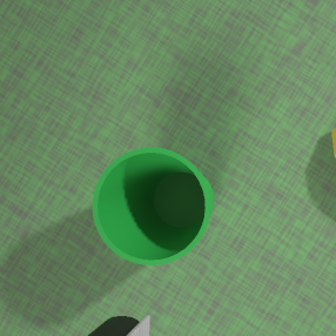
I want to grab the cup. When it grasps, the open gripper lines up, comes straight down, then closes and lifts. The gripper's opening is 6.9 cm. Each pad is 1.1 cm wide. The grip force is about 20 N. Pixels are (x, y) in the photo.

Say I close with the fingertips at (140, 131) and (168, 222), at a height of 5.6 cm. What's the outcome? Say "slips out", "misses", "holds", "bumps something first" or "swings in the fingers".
holds
